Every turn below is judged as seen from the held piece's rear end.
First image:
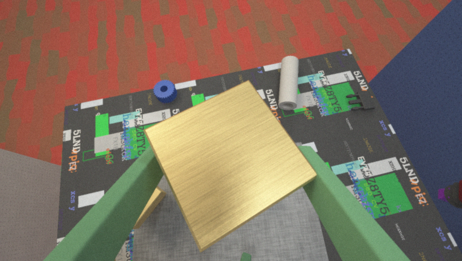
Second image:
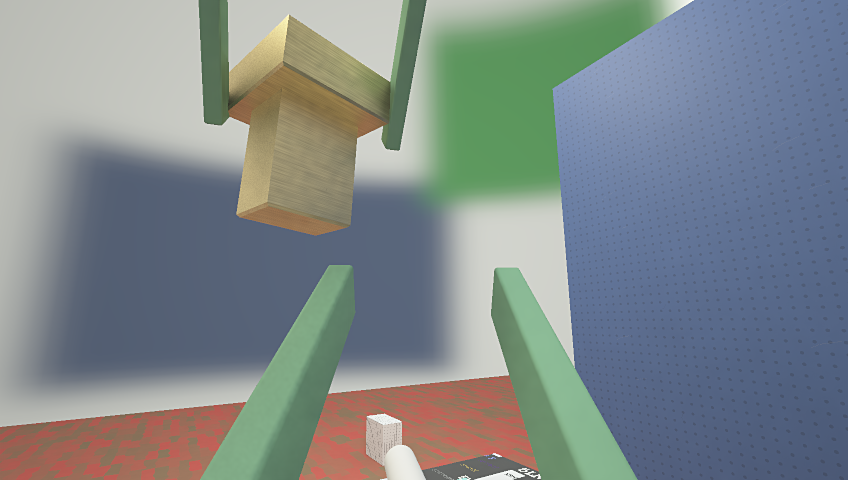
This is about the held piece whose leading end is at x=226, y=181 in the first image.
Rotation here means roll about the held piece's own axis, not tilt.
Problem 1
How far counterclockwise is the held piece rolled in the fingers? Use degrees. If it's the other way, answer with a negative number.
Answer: 31
